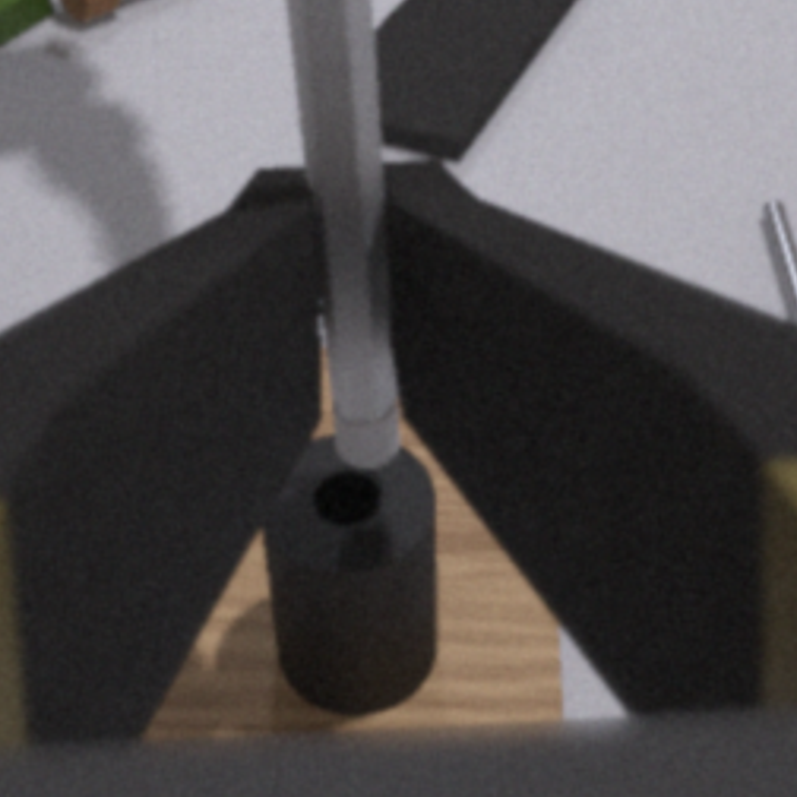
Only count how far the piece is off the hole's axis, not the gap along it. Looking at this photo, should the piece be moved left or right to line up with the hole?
It should be moved left.
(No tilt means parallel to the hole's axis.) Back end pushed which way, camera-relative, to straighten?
Away from the camera.
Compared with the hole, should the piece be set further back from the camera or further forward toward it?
Further forward
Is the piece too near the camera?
No
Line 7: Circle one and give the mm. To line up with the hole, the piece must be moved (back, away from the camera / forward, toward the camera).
Forward, toward the camera, 2.3 mm
